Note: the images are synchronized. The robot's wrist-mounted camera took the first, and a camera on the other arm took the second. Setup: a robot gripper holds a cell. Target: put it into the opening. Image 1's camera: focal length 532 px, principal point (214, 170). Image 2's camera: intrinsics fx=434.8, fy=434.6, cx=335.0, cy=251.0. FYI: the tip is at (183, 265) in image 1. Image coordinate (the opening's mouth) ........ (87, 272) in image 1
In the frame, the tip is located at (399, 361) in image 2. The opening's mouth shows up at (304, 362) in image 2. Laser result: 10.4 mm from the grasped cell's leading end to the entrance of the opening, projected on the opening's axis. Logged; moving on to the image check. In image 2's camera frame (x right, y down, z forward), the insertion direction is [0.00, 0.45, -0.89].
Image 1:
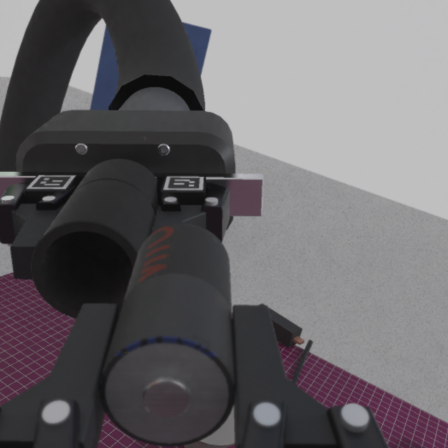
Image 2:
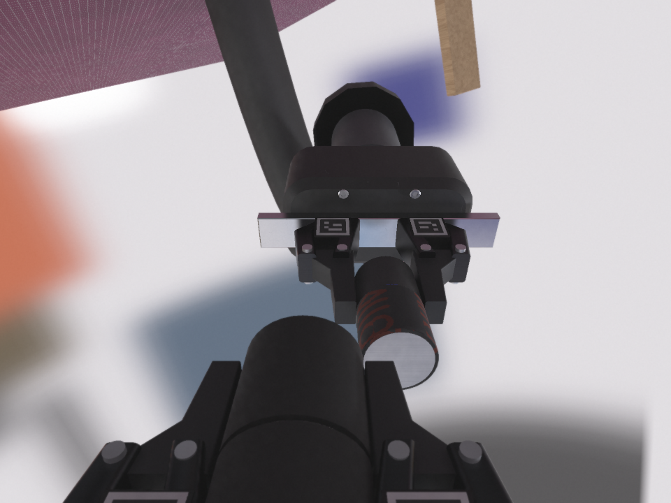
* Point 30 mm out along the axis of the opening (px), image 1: (59, 333)
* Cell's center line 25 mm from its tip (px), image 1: (176, 318)
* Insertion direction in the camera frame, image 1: [0.01, -0.32, 0.95]
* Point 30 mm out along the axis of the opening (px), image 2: (310, 305)
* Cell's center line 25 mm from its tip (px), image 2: (390, 316)
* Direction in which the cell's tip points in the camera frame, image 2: [0.00, 0.45, -0.89]
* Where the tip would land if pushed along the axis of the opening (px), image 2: (403, 384)
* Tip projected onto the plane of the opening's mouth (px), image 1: (185, 248)
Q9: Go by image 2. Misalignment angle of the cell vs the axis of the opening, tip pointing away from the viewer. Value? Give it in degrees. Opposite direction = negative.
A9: 0.0
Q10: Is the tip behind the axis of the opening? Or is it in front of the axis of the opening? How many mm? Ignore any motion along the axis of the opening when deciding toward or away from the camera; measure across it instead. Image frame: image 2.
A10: 10.5 mm behind
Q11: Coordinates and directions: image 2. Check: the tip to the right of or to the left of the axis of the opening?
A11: Right
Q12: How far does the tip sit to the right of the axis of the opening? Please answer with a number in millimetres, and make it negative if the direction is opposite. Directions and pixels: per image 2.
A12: 29.2
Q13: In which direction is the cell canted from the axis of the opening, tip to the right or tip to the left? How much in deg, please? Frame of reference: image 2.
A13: 0.0°
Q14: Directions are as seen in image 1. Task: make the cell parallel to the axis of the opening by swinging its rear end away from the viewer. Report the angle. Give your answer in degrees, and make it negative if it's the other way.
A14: 0.0
